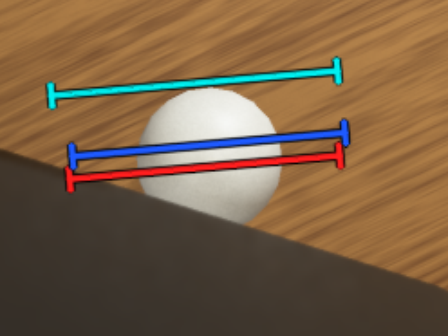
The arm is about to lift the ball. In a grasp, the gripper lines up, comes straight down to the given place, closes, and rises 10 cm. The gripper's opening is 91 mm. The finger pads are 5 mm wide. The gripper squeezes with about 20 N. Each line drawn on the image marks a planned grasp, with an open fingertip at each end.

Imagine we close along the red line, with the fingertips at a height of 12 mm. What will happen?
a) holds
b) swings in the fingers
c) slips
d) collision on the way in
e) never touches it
a
